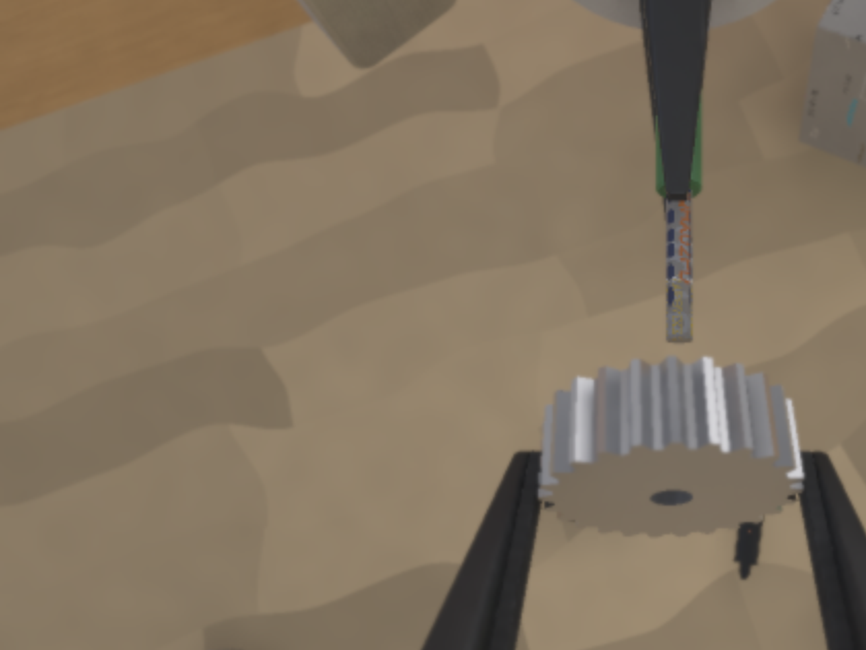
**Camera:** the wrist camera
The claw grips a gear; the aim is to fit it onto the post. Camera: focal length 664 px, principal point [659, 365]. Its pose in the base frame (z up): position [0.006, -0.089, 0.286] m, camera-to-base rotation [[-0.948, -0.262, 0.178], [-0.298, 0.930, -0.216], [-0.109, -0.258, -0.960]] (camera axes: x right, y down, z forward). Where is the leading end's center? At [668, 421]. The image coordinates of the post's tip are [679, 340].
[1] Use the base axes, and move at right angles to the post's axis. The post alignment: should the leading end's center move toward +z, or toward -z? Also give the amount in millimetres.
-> 41.5 mm -z

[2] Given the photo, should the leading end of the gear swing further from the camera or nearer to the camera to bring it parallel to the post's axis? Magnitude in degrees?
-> 21 deg nearer

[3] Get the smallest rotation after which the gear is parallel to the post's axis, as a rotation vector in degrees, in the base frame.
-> [-20, -6, -5]

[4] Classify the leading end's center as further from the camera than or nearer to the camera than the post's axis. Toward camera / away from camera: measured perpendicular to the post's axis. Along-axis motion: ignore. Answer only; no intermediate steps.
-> nearer

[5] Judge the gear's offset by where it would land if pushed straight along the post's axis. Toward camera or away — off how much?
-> 41.6 mm toward the camera.

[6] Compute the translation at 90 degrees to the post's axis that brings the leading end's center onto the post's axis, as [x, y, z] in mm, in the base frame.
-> [2.5, -2.8, -41.5]

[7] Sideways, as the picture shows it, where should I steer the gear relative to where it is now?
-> Further right

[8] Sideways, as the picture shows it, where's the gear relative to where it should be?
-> Too far left

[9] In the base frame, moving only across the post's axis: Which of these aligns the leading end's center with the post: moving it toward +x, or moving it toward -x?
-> +x

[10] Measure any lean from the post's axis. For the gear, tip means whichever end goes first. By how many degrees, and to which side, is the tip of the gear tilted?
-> 3° to the left

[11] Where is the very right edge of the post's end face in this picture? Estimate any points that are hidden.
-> [692, 340]

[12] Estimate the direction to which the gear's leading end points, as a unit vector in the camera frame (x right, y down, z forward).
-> [-0.04, -0.85, 0.52]

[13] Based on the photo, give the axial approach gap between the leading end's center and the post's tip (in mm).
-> 21.5

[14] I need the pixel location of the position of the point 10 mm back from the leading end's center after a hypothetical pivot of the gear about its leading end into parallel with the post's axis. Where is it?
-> [668, 490]
